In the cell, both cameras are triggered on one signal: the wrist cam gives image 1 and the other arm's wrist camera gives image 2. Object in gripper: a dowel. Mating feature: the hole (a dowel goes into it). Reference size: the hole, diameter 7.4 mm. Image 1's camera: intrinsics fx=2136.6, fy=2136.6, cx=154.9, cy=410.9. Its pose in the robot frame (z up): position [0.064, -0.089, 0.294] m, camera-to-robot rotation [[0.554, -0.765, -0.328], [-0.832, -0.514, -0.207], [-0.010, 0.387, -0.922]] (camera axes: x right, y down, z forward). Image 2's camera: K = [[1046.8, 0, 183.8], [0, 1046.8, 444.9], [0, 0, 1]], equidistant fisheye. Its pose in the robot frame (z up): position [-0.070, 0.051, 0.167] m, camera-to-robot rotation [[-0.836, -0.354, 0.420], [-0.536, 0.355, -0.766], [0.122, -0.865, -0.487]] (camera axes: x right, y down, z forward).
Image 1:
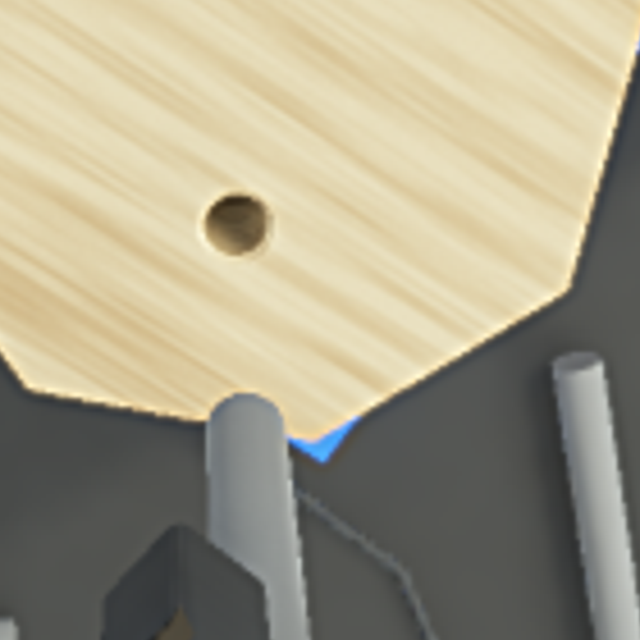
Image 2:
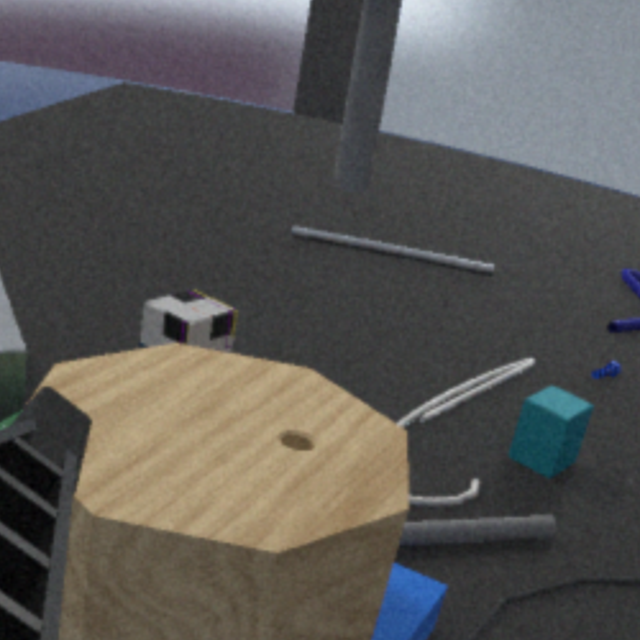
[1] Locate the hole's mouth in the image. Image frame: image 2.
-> (298, 440)
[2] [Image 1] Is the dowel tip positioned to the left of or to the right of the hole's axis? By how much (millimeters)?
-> left, 1 mm
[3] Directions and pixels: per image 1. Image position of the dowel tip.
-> (245, 429)
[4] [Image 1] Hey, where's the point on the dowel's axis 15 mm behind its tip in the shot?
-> (250, 500)
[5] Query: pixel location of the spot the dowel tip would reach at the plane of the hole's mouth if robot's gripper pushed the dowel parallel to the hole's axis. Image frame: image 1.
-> (231, 232)
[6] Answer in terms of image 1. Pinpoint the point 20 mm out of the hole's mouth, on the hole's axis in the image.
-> (240, 285)
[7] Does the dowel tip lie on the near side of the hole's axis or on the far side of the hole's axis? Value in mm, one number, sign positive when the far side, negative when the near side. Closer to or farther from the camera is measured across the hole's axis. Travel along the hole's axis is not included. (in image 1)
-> 1
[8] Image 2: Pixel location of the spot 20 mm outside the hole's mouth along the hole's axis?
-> (314, 357)
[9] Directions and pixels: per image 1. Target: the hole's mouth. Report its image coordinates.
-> (235, 227)
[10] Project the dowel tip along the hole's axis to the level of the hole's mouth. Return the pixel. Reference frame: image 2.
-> (301, 441)
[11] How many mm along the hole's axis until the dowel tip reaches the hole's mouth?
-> 57 mm
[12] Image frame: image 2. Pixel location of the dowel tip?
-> (350, 187)
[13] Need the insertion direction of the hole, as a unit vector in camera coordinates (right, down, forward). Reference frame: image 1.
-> [0.01, -0.39, 0.92]
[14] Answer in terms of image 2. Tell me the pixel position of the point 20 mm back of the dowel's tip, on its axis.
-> (367, 88)
